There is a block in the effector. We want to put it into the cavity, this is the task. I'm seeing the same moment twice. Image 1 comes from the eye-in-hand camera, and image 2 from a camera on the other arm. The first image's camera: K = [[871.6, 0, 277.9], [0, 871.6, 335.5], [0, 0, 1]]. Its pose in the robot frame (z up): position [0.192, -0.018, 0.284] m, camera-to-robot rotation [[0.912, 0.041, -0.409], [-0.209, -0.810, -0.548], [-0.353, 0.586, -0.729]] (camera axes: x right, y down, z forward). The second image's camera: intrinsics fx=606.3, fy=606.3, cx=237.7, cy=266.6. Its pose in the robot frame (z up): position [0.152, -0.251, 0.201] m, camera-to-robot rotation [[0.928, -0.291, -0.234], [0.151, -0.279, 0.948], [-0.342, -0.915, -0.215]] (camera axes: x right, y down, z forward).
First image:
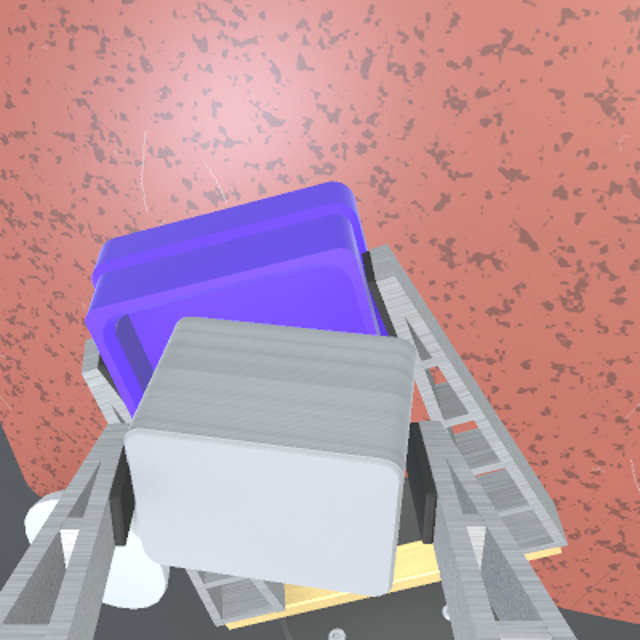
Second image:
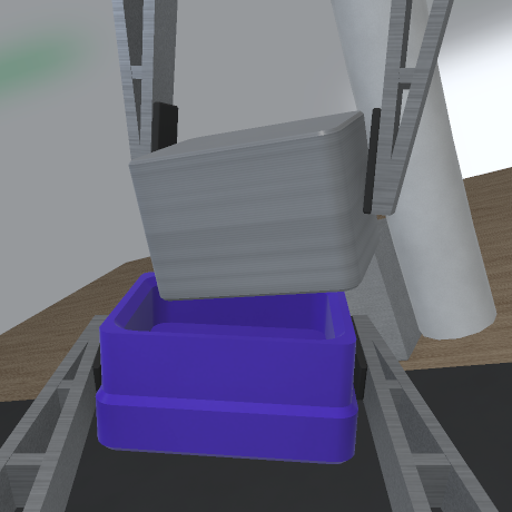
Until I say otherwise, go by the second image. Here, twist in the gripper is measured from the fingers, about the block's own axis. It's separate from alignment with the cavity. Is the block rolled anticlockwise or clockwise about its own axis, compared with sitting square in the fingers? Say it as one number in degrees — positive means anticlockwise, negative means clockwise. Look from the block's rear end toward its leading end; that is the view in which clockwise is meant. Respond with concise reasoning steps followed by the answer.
Across its leading end, its midline runs from x=190, y=275 to x=368, y=262
Square in the fingers, that would run from x=190, y=275 to x=368, y=263
So it's rolled about 0°
Final answer: 0
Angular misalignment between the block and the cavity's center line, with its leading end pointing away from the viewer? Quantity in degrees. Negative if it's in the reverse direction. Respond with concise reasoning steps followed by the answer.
If it were straight, the block would be seen about 73° from end-on
It's seen about 73° from end-on
Its rear end leans 73 - 73 = 0°
Final answer: 0
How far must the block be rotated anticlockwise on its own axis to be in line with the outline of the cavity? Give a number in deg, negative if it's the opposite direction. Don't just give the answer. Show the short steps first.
Across its leading end, its midline runs from x=190, y=275 to x=368, y=262
Matched to the cavity, that would run from x=183, y=283 to x=369, y=254
So it's rolled about 15° clockwise
Final answer: 15
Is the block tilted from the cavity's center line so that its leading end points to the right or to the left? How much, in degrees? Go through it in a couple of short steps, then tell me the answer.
Leading end at x=274, y=269
30 mm back along its center line: x=250, y=137
If it were straight, that would be at x=278, y=135
The difference has a component of 28.7 px to the left
At about 4.68 px/mm, that's 28.7 / 4.68 = 6.1 mm
Its rear end leans asin(6.1 / 30) = 12° that way, so its leading end points to the right
Final answer: 12 degrees right
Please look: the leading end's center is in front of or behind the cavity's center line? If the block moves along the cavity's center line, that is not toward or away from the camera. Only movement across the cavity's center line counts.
In front
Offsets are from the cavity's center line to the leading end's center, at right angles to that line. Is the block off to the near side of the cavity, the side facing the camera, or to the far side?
near
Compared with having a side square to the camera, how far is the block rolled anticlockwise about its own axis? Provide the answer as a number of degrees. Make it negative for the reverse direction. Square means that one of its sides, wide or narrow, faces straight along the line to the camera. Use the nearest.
-20
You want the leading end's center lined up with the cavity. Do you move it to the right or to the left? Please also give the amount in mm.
9.1 mm left
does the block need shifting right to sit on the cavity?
no
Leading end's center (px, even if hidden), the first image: x=294, y=395
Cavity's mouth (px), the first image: x=246, y=369
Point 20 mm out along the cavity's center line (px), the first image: x=243, y=434
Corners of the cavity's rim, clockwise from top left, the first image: x=106, y=324, x=337, y=267, x=378, y=411, x=169, y=456
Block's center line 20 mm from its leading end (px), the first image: x=274, y=471
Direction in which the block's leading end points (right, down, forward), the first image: [0.19, -0.61, 0.77]
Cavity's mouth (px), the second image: x=234, y=302
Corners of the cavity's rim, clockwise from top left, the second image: x=154, y=276, x=327, y=283, x=337, y=336, x=118, y=326
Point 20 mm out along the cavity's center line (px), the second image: x=235, y=219
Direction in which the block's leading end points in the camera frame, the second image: [0.19, 0.94, 0.28]
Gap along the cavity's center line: 9.2 mm
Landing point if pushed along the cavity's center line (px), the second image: x=272, y=307
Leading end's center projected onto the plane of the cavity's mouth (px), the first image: x=293, y=366
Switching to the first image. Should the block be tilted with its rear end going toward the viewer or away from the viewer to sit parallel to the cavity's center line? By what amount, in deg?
5 degrees toward
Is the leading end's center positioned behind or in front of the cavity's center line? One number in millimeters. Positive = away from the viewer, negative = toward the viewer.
-0.7
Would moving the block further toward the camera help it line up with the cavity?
No
